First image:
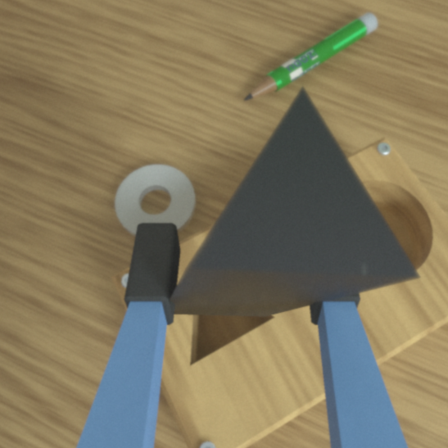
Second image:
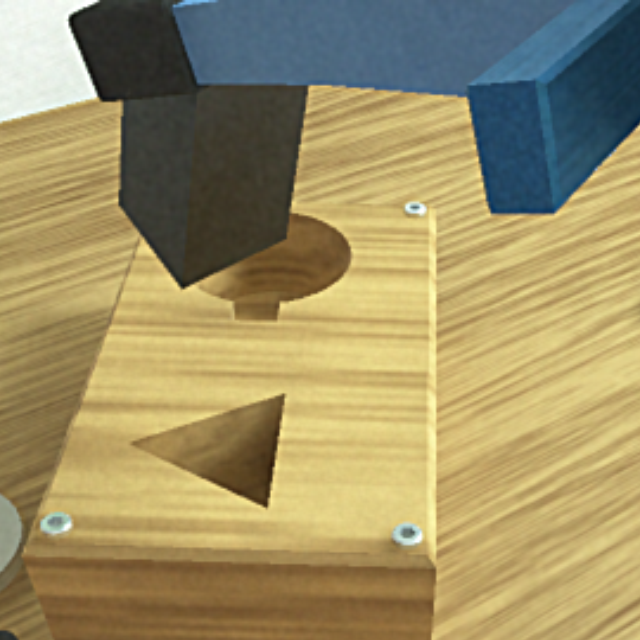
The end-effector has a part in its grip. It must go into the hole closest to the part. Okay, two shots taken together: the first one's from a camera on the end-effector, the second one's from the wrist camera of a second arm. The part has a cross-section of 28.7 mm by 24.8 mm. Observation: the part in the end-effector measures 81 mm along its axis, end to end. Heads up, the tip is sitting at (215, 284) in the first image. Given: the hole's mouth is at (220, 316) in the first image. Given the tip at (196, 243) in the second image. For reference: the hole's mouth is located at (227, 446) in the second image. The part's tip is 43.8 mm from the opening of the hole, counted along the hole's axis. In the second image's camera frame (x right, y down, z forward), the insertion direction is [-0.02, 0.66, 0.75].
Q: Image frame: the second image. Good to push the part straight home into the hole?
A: Not yet. Tilt the part's tail end 12° left and 4° to the near side, pivoting on its tip. Twist it 29° counterclockwise, as seen from its tail end. Then push it straight in.
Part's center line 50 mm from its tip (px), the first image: (253, 251)
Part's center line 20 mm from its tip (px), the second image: (207, 121)
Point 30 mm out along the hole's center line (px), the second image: (209, 317)
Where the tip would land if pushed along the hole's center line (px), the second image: (225, 443)
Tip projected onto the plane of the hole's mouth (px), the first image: (221, 313)
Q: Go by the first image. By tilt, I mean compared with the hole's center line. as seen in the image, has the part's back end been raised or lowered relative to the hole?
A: it's been lowered.
